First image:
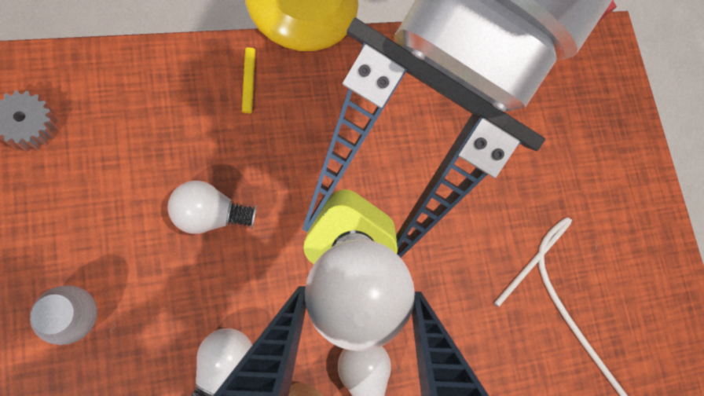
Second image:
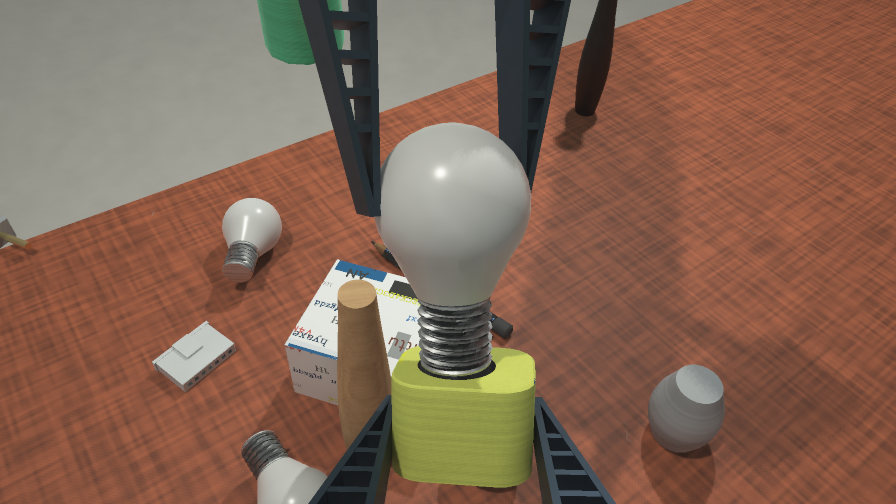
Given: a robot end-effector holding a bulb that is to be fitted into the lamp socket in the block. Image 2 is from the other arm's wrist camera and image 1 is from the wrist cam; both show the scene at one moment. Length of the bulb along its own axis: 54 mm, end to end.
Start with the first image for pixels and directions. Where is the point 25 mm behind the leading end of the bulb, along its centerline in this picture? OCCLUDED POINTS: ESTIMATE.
(357, 278)
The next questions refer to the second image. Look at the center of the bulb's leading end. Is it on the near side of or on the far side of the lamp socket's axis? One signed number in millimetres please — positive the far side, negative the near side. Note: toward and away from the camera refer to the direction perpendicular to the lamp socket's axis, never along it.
0
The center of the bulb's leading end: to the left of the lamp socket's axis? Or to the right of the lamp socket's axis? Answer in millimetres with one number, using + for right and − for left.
0
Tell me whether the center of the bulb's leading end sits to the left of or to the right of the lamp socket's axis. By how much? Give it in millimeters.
0 mm
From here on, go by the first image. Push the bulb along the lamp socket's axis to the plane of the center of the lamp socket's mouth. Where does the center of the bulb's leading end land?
(354, 252)
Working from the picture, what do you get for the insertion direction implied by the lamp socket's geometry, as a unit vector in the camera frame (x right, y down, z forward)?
[0.04, -0.29, 0.96]
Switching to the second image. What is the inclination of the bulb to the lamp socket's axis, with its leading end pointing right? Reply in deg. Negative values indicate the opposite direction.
2
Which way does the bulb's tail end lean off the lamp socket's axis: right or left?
left
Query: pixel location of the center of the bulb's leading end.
(455, 361)
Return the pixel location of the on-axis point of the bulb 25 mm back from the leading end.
(453, 258)
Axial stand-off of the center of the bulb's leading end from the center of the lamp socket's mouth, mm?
1 mm
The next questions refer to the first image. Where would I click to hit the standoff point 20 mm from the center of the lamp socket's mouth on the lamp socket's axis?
(351, 275)
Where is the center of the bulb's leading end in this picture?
(354, 253)
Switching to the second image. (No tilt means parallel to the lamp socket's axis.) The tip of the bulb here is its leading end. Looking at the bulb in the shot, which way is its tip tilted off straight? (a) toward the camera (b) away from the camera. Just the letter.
b
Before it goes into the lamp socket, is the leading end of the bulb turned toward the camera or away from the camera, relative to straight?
away
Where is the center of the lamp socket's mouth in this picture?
(456, 364)
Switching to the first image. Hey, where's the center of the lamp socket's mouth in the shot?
(354, 252)
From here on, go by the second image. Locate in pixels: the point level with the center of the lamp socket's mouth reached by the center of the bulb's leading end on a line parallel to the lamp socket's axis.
(455, 365)
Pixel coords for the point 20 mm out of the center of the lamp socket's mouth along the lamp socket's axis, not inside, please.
(458, 280)
